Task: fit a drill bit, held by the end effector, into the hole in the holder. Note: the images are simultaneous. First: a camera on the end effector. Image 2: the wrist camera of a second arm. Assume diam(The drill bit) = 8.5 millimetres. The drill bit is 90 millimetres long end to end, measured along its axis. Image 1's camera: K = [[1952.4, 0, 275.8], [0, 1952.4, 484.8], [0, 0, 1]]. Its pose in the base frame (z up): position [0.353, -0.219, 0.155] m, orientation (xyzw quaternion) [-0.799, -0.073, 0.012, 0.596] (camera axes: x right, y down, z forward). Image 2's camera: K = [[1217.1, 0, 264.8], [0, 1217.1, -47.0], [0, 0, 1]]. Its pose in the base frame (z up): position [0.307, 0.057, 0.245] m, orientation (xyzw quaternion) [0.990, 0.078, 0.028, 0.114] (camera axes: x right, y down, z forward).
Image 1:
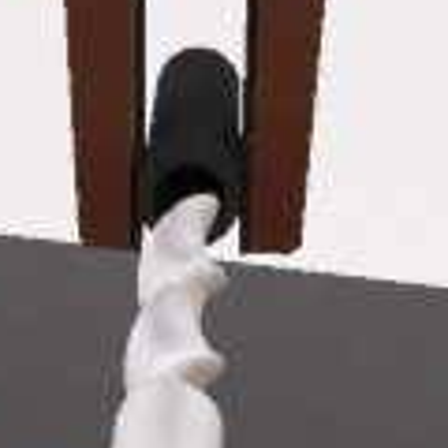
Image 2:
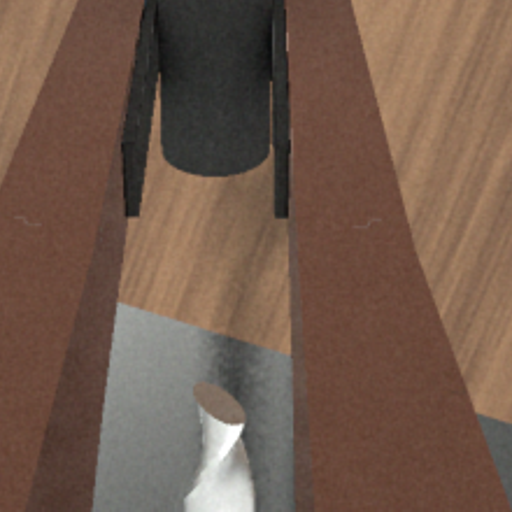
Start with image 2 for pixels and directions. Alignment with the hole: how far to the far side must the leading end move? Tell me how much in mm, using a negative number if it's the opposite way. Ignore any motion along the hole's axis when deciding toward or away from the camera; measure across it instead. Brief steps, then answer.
Image 2: leading end at [218, 403], hole at [215, 147]
Image 1: leading end at [187, 226], hole at [189, 200]
Let g be the gap along the axis, d the offset away from image 2's camera, and s the offset to the right in image 2
s ≈ 0.2 mm
In image 2 it looks 28.8 mm out along the axis: 0.85 g - 0.52 d = 28.8
In image 1 it looks 2.5 mm out along the axis: 0.31 g + 0.95 d - 0.03 s = 2.5
Solving: g = 29.6 mm, d = -7.0 mm
Answer: 7.0
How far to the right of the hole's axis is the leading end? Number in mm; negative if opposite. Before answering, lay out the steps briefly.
Leading end at [218, 403], hole at [215, 147]
Gap along the axis ≈ 29.5 mm
Pushed straight in, it lands at [217, 182]
Its miss has a component of 1.7 px right
Scale that way ≈ 9.36 px/mm
Offset = 1.7 / 9.36 = 0.2 mm
Answer: 0.2
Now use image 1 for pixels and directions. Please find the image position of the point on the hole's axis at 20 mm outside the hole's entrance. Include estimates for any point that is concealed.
[184, 258]
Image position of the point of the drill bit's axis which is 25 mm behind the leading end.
[179, 314]
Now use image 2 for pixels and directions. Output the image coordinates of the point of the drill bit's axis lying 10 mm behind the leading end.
[219, 470]
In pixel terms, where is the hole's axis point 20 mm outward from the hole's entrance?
[216, 296]
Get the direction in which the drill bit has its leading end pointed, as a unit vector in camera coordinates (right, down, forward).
[0.01, -0.92, -0.38]
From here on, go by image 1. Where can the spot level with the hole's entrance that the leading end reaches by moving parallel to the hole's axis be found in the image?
[194, 143]
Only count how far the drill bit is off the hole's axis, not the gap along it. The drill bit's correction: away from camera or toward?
Away from the camera.
